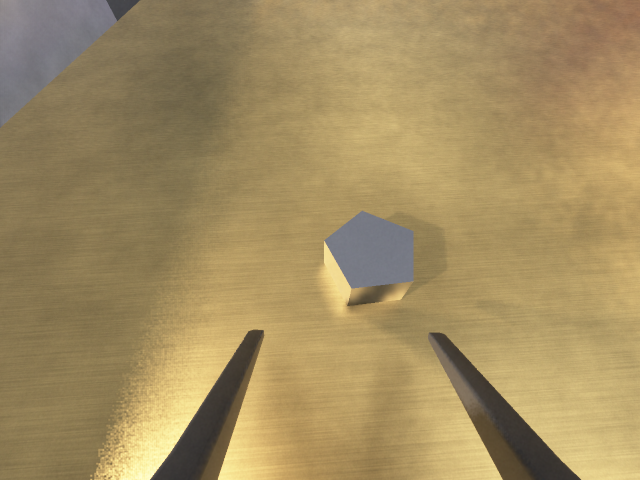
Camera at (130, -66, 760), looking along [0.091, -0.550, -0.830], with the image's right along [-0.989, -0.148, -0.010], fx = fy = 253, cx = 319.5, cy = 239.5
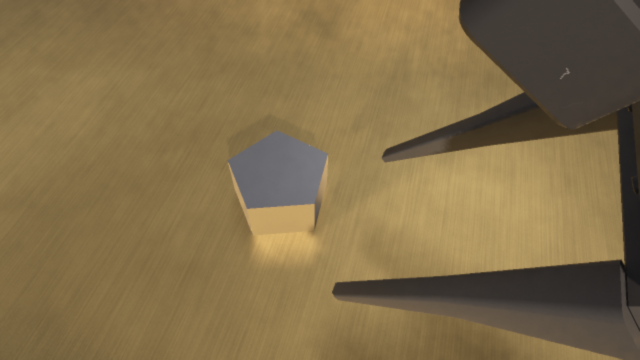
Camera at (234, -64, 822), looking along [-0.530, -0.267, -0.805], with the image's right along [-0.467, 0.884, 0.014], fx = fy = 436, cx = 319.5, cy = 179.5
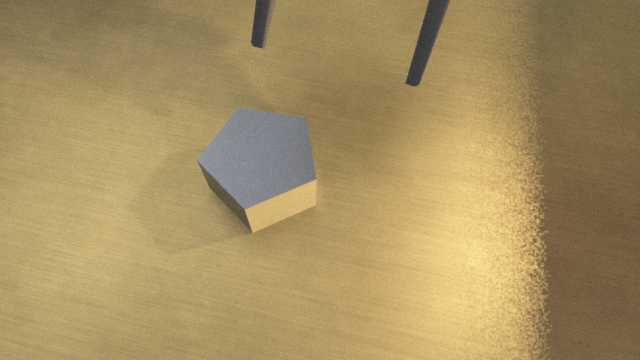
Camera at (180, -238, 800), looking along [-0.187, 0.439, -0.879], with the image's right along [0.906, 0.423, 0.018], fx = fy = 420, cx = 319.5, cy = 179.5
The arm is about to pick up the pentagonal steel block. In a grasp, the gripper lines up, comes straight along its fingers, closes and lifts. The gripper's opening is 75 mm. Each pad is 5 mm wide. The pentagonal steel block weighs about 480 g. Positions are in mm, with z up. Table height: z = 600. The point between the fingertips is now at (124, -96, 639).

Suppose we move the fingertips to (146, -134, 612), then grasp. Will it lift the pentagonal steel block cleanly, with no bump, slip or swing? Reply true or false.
false

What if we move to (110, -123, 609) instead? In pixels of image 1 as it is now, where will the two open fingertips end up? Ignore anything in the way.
(307, 303) and (430, 305)

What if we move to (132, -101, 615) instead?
(260, 332) and (395, 335)

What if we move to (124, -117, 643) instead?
(274, 288) and (426, 290)
